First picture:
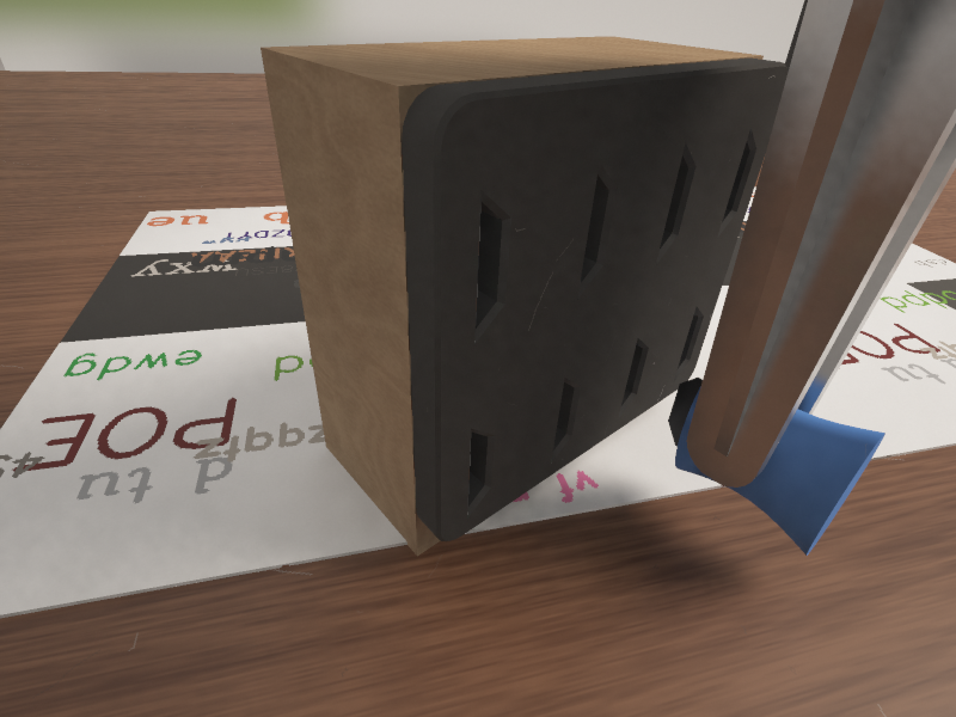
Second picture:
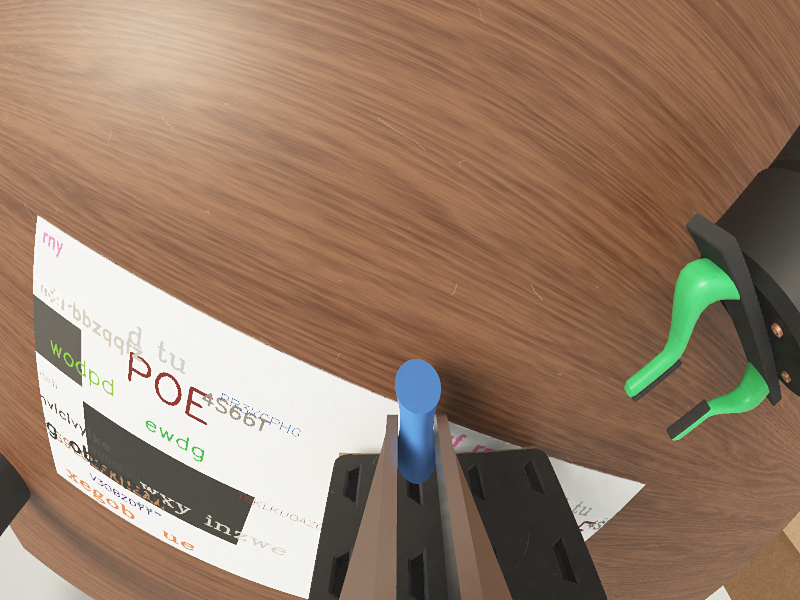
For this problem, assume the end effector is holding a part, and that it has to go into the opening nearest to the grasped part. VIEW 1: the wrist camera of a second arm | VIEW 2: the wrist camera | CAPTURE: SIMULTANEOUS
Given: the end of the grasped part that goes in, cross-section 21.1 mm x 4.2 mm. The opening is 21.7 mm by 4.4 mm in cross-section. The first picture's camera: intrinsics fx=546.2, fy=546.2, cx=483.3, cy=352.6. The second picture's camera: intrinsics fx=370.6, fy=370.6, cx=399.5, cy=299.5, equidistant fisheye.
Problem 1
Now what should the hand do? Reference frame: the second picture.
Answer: It's lined up and straight, so guide it straight in.
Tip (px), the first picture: (676, 400)
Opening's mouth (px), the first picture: (635, 376)
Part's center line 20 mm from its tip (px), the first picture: (755, 446)
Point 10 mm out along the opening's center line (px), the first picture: (668, 395)
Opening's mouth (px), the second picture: (414, 483)
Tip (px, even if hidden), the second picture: (415, 463)
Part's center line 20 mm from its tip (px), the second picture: (416, 425)
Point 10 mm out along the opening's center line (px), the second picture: (414, 467)
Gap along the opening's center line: 12 mm
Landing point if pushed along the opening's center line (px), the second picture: (414, 483)
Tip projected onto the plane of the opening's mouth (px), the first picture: (634, 376)
